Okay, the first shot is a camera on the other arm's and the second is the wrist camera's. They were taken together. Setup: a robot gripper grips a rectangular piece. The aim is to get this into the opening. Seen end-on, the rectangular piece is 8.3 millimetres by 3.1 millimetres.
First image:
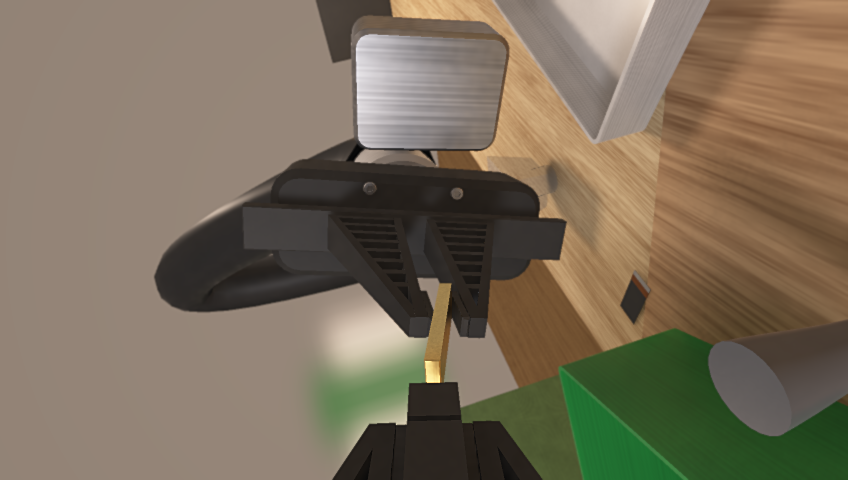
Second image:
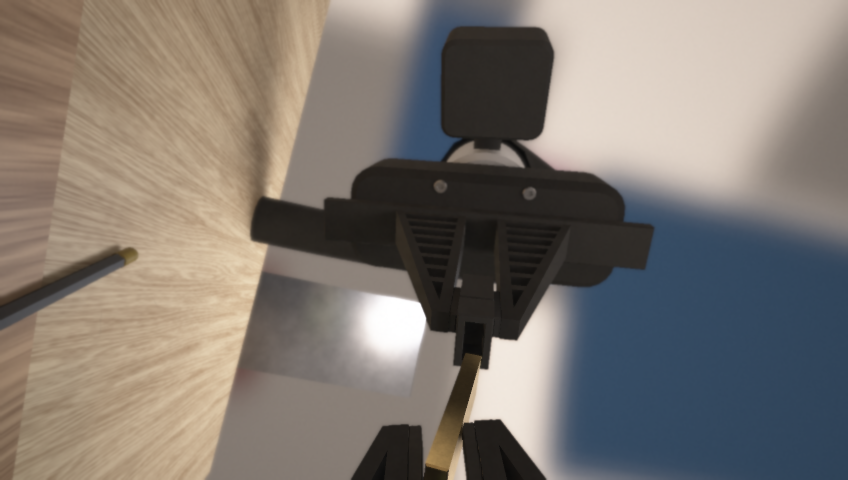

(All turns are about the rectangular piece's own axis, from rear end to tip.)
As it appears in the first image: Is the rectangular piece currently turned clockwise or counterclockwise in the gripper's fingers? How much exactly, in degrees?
9 degrees counterclockwise
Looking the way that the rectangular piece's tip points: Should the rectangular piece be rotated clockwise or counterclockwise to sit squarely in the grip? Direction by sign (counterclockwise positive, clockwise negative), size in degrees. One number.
9
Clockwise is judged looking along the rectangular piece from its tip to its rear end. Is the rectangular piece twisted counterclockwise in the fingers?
Yes
